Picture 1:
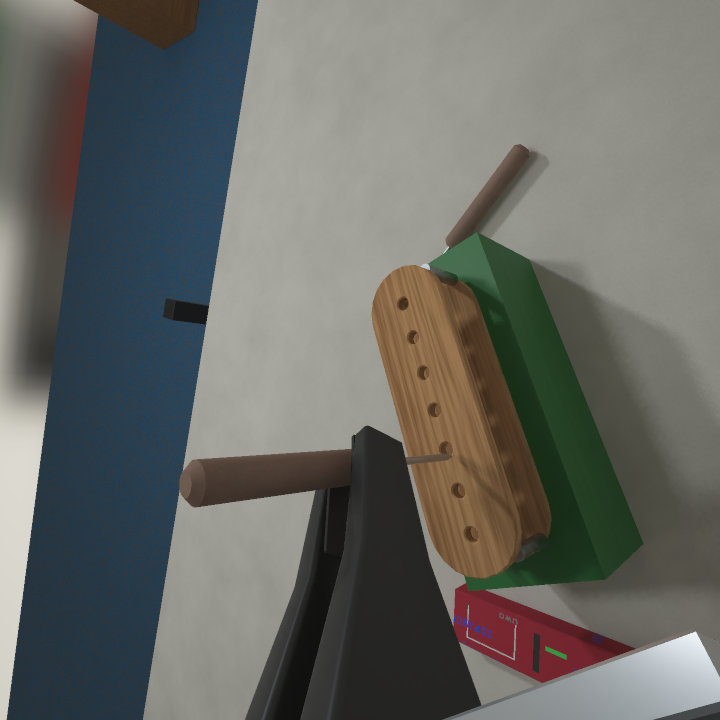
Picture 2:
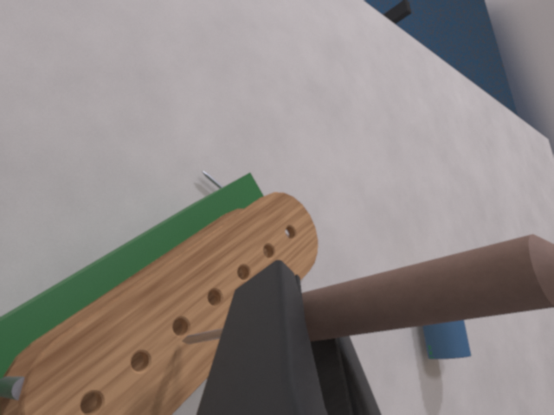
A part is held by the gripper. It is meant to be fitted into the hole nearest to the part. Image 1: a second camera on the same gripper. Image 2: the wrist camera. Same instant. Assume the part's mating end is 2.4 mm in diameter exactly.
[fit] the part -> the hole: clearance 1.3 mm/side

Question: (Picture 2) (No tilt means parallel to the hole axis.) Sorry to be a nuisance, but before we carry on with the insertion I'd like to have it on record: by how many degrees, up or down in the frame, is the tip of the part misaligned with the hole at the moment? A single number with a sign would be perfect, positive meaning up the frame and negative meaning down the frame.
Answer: -3°

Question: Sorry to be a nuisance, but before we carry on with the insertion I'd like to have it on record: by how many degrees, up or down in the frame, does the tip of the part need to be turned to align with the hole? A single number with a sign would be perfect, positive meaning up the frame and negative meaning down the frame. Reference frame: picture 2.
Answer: +3°

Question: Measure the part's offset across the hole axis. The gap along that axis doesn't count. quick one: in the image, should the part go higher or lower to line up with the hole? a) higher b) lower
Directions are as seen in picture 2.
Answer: a

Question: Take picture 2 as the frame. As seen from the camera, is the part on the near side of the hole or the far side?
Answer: near

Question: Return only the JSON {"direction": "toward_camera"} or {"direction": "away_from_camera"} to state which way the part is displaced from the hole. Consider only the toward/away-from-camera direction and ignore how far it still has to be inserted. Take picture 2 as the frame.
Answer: {"direction": "toward_camera"}
